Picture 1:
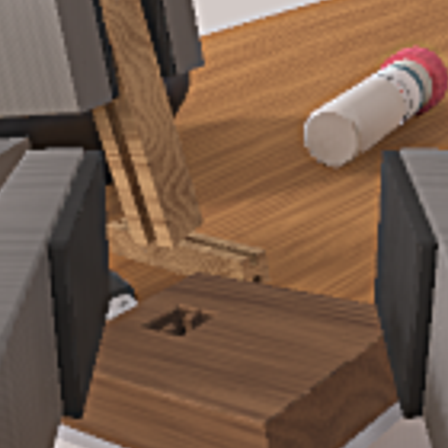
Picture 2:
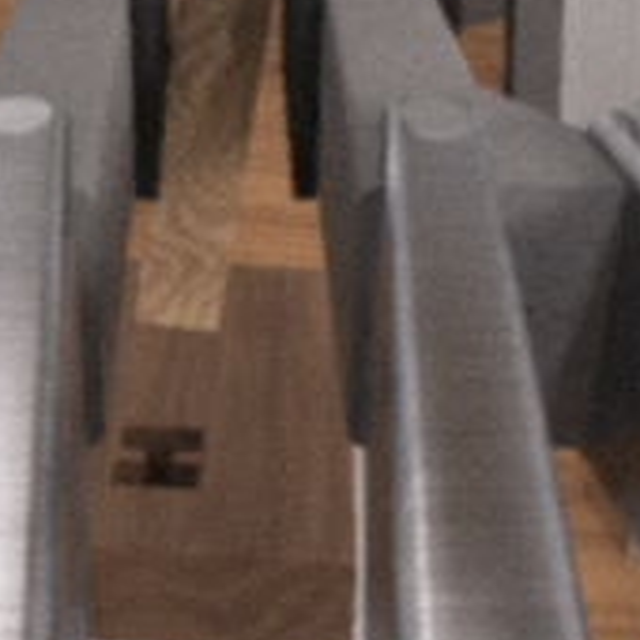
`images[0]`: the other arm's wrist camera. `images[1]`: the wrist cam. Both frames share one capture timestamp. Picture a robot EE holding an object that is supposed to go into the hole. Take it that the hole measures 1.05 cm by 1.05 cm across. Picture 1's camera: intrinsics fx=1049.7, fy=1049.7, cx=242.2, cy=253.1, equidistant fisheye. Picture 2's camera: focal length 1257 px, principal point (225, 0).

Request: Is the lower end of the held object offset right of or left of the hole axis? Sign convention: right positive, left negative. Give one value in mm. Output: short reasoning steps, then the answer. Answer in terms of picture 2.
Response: Tip at (177, 300), hole at (158, 453)
Gap along the axis ≈ 19.8 mm
Pushed straight in, it lands at (179, 431)
Its miss has a component of 21.7 px right
Scale that way ≈ 8.0 px/mm
Offset = 21.7 / 8.0 = 2.7 mm
Final answer: 2.7
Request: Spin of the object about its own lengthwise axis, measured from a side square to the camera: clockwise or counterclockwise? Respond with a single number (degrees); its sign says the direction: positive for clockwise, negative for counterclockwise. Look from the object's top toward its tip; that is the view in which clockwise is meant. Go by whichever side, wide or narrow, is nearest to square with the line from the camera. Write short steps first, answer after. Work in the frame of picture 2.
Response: Across its tip, its midline runs from (137, 296) to (217, 305)
Square to the camera, that would run from (137, 294) to (217, 307)
So it's rolled about 3° counterclockwise
Final answer: -3
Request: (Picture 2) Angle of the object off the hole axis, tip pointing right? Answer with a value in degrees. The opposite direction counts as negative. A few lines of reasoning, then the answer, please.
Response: Tip at (177, 300)
30 mm back along its center line: (211, 80)
If it were straight, that would be at (174, 76)
The difference has a component of 37.4 px right
At about 8.98 px/mm, that's 37.4 / 8.98 = 4.2 mm
Its top leans asin(4.2 / 30) = 8° that way, so its tip points left
Final answer: -8
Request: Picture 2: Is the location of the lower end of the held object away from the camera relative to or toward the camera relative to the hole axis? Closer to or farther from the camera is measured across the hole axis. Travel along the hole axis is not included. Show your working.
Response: Picture 2: tip at (177, 300), hole at (158, 453)
Picture 1: tip at (169, 233), hole at (180, 319)
Let g be the gap along the axis, d the offset away from picture 2's camera, and s the offset to the right in picture 2
s ≈ 2.7 mm
In picture 2 it looks 17.1 mm out along the axis: 0.74 g + 0.67 d - 0.01 s = 17.1
In picture 1 it looks 16.4 mm out along the axis: 0.92 g - 0.26 d - 0.3 s = 16.4
Solving: g = 19.8 mm, d = 3.7 mm
Final answer: Away
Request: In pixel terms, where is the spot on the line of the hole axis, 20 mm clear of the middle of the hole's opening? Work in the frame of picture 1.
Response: (162, 226)
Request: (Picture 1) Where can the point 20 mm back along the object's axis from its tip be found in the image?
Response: (139, 136)
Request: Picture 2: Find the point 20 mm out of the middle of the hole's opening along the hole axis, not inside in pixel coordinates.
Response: (154, 319)
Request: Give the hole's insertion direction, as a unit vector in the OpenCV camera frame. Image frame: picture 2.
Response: [0.00, 0.93, 0.38]
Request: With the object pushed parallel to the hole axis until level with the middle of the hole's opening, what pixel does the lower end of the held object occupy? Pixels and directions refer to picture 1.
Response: (186, 327)
